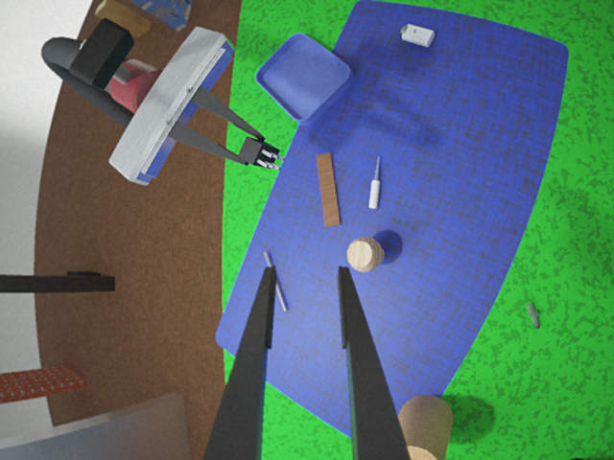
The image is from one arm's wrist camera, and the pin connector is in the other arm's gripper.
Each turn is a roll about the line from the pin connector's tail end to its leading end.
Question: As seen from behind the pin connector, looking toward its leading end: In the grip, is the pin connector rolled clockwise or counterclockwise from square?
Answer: Clockwise

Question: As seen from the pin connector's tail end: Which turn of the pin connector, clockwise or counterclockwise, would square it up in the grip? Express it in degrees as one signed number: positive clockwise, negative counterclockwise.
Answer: -14

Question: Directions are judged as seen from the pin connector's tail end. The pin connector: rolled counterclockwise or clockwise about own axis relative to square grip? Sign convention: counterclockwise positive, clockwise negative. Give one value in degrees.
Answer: -14

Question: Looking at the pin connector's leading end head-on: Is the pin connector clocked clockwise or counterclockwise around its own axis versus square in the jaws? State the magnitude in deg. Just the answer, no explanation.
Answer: Counterclockwise, 14°
